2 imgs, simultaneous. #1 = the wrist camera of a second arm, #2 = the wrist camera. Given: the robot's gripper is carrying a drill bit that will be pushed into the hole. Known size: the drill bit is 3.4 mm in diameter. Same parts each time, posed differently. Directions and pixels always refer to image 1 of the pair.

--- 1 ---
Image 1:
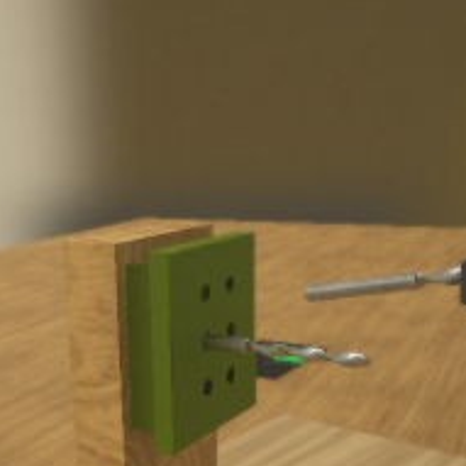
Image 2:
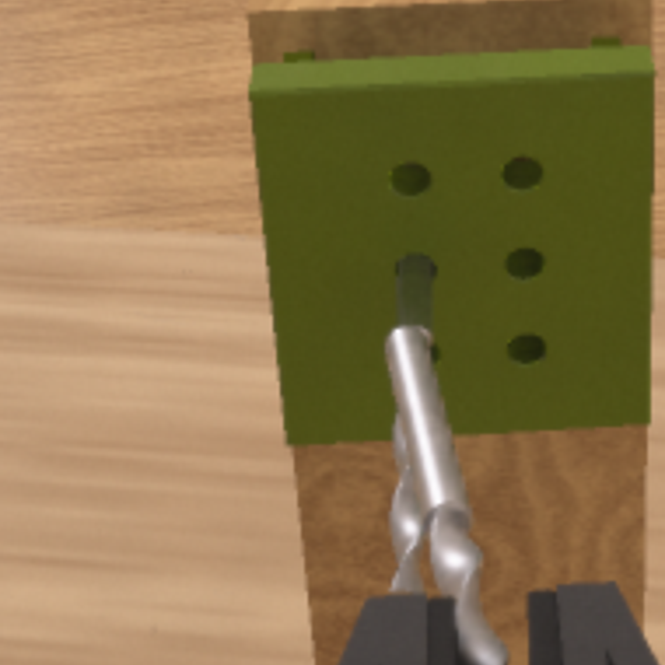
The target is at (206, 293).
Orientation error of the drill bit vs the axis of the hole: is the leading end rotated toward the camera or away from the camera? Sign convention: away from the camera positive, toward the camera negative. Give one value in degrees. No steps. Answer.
-6.8

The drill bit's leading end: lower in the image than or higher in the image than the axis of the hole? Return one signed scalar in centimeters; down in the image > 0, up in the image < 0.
-0.18

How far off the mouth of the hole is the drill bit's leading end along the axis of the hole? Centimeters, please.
2.40 cm

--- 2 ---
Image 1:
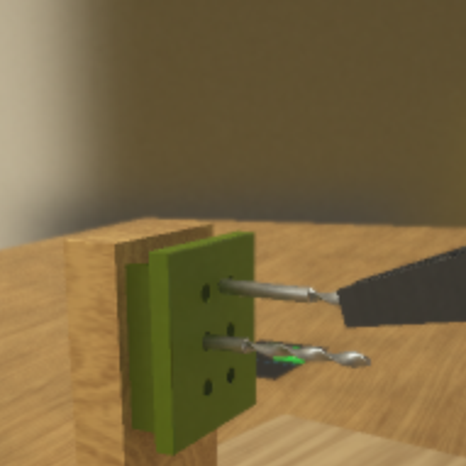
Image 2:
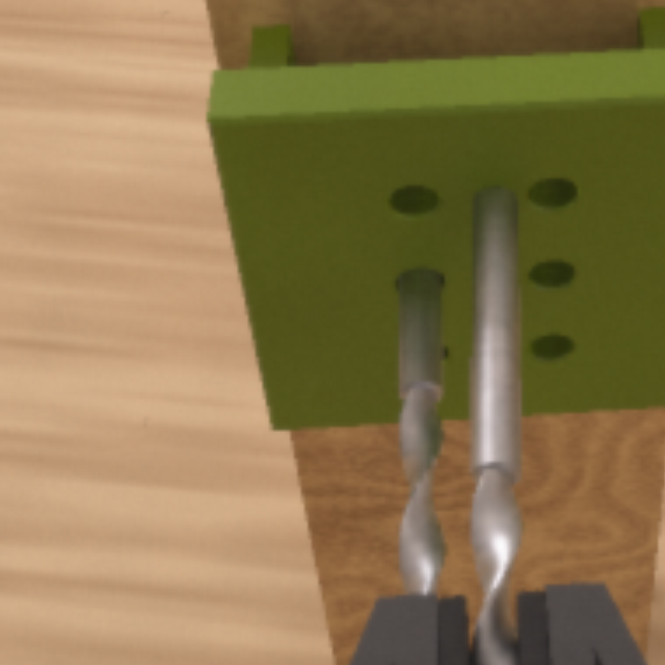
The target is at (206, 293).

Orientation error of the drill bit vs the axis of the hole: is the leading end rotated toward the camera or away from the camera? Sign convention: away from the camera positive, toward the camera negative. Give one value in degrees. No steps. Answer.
2.1

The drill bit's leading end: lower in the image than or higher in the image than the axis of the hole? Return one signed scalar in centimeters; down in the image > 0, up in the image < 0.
-0.19

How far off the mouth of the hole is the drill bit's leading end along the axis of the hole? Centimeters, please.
0.02 cm

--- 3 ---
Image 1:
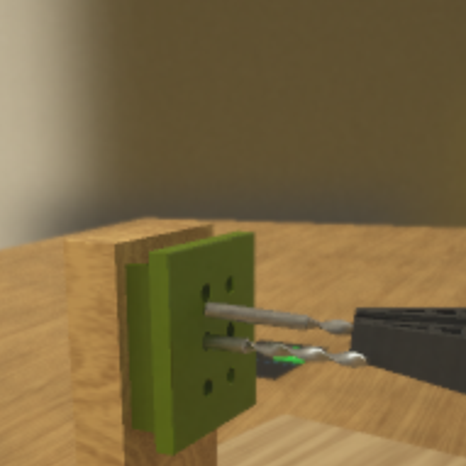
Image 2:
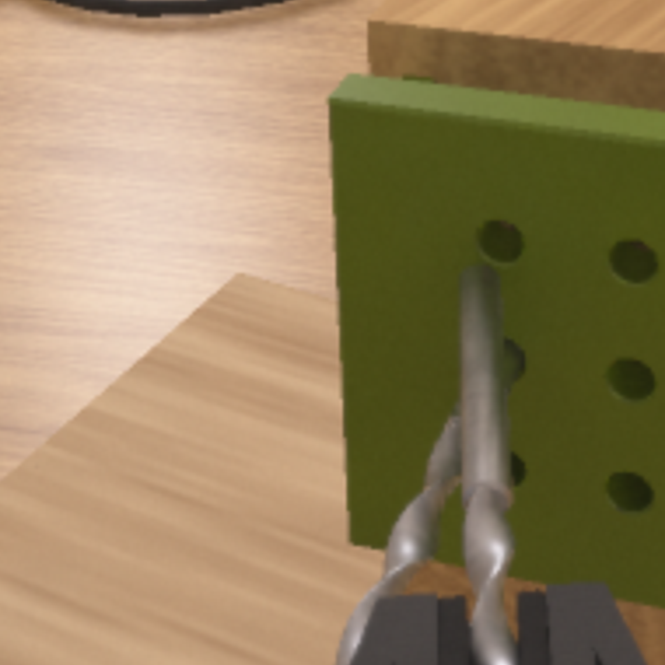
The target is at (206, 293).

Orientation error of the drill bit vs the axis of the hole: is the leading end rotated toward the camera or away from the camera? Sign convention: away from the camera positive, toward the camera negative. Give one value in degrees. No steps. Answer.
-19.9

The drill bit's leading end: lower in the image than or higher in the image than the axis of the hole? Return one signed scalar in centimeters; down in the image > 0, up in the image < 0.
0.34

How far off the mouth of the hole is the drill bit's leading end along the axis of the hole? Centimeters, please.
0.06 cm

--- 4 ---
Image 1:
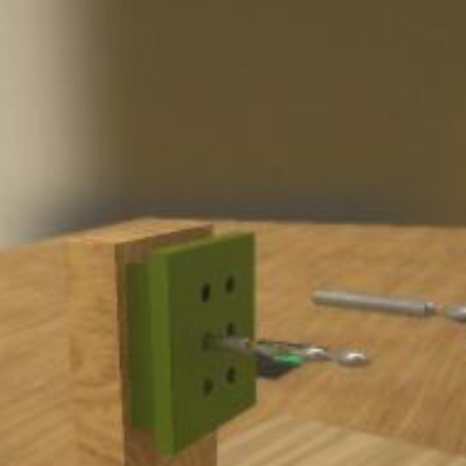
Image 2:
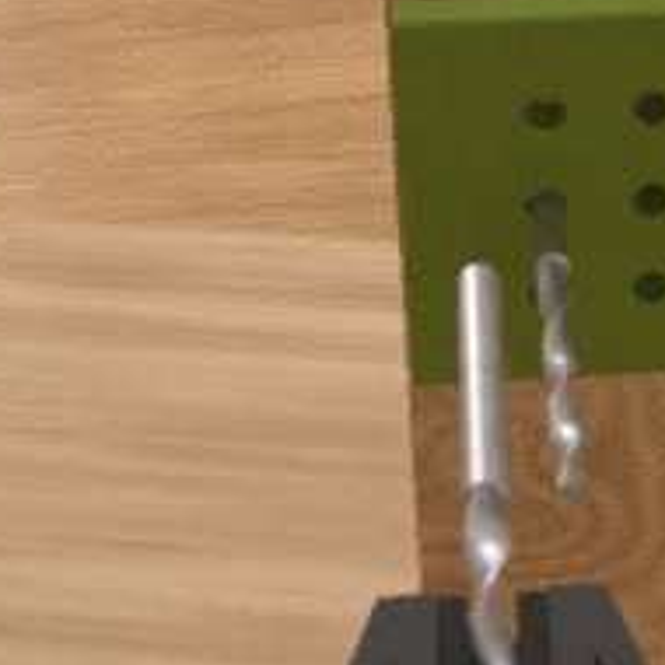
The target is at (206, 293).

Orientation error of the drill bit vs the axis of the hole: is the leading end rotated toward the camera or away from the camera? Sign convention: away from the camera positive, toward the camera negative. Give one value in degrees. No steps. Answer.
-0.8

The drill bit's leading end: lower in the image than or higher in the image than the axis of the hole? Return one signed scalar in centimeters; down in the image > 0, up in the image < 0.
-0.16

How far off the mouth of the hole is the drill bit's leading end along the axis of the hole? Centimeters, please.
2.86 cm

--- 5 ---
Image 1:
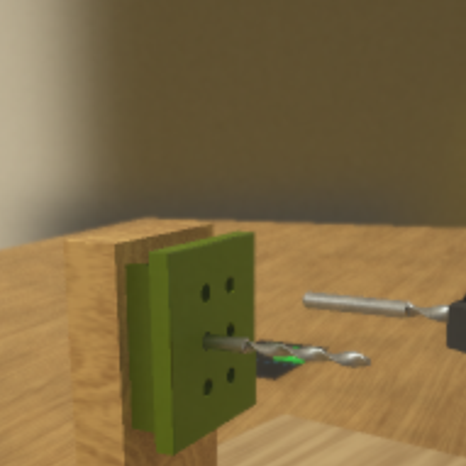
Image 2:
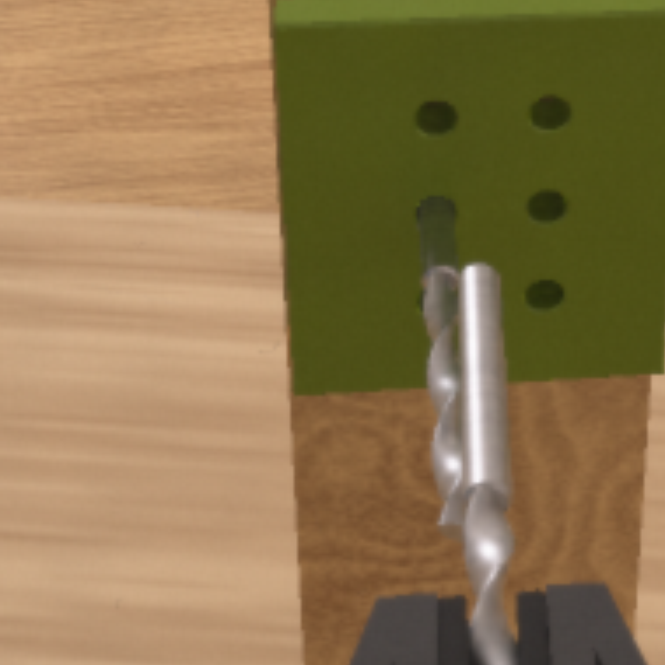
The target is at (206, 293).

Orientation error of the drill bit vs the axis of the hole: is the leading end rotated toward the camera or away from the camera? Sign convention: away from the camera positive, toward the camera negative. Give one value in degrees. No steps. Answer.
2.5

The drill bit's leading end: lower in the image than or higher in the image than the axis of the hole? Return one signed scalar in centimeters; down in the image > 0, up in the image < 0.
-0.06

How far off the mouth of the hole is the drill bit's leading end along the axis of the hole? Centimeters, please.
2.26 cm

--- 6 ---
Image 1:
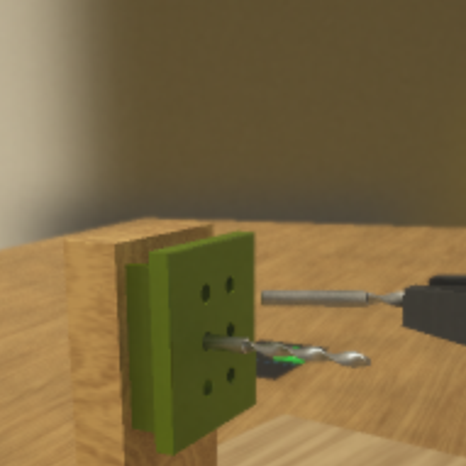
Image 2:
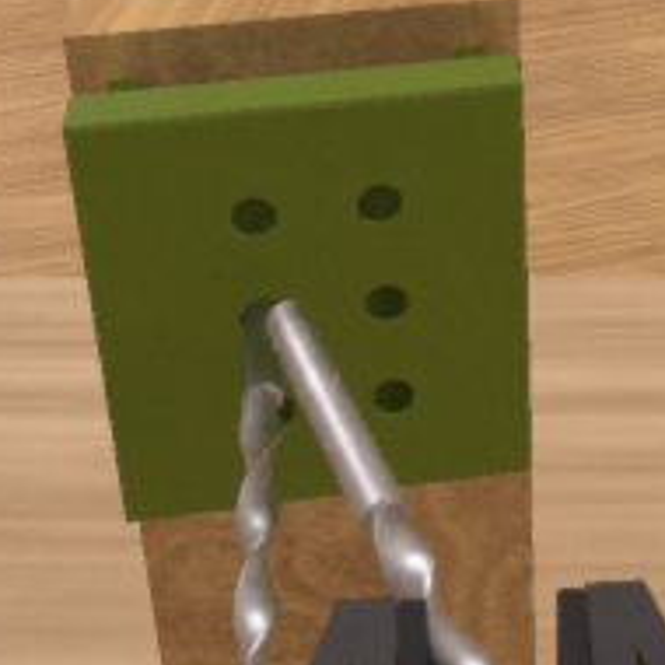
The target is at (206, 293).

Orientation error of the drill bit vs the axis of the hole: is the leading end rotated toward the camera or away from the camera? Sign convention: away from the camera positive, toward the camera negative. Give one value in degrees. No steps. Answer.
-17.2

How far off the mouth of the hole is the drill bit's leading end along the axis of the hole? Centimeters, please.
1.22 cm
